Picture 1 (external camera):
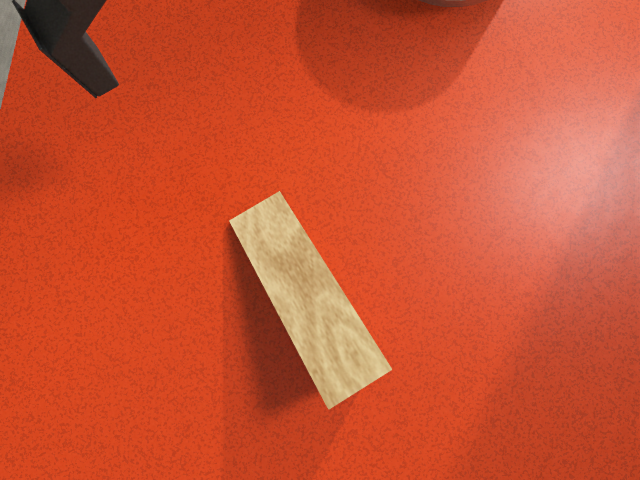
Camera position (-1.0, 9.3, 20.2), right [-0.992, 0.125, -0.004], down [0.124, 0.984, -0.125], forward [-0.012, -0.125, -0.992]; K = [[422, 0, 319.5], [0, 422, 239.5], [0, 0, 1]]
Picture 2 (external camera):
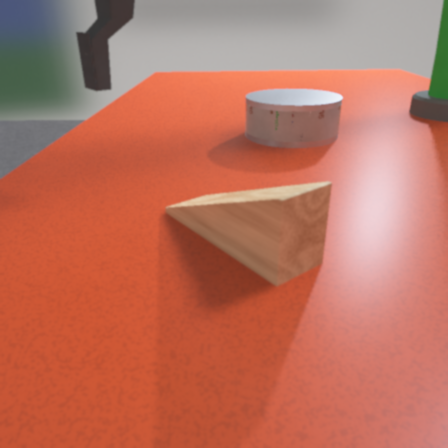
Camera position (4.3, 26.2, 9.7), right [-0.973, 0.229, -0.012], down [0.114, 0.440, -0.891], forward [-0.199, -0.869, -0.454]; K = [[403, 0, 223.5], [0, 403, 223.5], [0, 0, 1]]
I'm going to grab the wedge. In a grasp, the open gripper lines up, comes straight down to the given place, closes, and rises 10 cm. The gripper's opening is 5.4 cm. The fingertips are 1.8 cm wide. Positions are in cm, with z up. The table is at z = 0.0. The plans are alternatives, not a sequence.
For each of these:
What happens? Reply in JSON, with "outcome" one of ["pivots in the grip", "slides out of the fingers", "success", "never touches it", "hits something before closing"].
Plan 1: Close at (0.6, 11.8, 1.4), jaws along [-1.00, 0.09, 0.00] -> {"outcome": "hits something before closing"}
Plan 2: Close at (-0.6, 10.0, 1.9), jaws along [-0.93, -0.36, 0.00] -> {"outcome": "success"}
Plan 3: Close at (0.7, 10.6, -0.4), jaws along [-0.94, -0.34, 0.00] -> {"outcome": "hits something before closing"}
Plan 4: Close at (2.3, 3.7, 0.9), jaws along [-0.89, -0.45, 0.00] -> {"outcome": "never touches it"}
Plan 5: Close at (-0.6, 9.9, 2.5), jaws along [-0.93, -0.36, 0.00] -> {"outcome": "success"}
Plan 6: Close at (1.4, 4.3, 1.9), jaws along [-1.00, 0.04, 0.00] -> {"outcome": "never touches it"}
